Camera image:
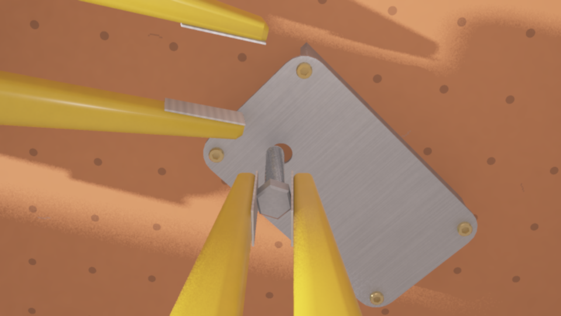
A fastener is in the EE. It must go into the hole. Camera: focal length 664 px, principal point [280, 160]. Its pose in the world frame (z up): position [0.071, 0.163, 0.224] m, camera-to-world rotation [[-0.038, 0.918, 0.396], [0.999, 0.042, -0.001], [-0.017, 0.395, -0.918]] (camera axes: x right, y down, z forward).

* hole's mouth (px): [281, 153]
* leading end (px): [275, 153]
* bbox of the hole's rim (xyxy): [269, 143, 292, 164]
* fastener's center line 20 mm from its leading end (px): [274, 179]
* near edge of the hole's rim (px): [281, 143]
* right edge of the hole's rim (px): [292, 154]
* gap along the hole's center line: 4.4 mm
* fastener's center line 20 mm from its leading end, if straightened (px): [273, 179]
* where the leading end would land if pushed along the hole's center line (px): [275, 148]
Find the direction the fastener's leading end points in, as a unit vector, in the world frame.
[0.00, -0.02, -1.00]
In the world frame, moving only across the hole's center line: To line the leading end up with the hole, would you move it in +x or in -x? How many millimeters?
1.8 mm +x
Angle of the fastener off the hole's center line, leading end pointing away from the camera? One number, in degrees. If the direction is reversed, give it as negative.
0
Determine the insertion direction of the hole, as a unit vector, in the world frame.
[0.00, 0.00, -1.00]
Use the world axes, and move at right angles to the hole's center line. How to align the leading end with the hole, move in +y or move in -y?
+y
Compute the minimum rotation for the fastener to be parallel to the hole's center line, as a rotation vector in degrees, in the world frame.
[1, 0, 0]
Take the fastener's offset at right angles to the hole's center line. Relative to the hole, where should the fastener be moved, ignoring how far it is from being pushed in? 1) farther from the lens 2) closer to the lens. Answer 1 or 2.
1
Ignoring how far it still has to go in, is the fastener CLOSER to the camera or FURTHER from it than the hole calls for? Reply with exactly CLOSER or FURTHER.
CLOSER
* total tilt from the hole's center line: 1°
